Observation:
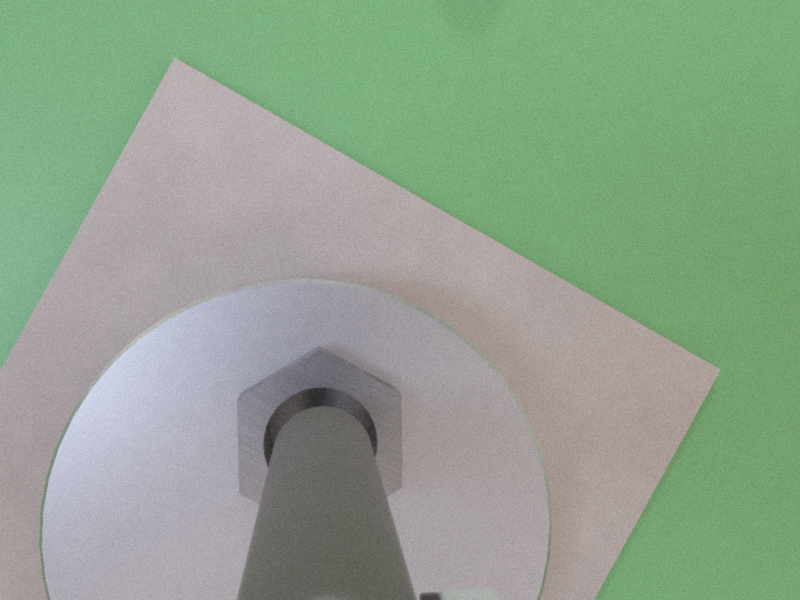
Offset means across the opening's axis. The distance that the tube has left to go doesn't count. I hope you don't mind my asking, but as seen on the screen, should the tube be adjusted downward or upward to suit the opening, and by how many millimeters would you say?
Upward, 0.8 mm
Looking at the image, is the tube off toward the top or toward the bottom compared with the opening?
It's off toward the bottom of the image.
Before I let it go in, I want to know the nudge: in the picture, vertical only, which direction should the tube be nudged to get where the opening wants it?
Up
